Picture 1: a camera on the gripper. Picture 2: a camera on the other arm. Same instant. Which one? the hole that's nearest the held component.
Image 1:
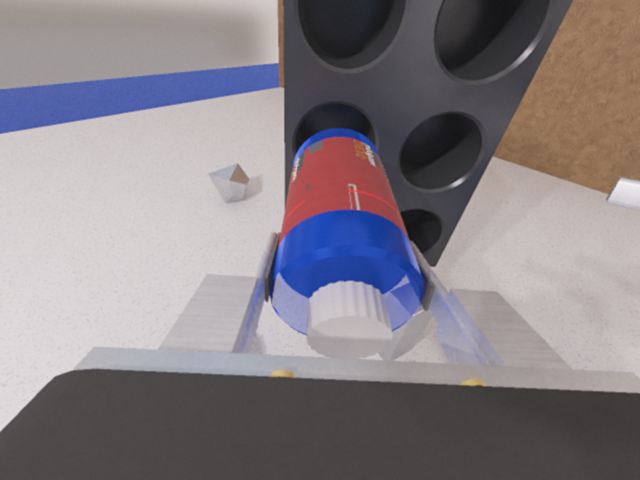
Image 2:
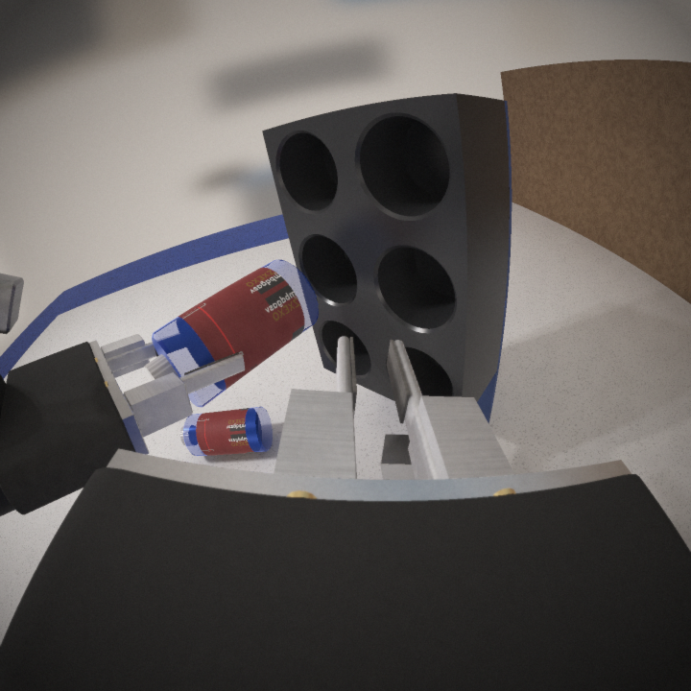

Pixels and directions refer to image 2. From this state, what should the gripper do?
It's lined up and straight, so guide it straight in.
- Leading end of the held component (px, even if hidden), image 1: (336, 171)
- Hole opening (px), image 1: (335, 147)
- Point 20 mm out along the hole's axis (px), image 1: (336, 160)
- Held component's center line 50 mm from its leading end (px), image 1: (340, 222)
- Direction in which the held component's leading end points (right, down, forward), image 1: [0.01, -0.66, 0.75]
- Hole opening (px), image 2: (326, 271)
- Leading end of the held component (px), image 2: (293, 292)
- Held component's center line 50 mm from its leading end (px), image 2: (234, 331)
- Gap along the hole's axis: 32.6 mm
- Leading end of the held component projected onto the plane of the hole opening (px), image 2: (326, 272)
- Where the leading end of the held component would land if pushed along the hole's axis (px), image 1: (335, 148)

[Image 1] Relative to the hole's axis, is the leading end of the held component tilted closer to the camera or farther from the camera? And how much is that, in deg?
0°
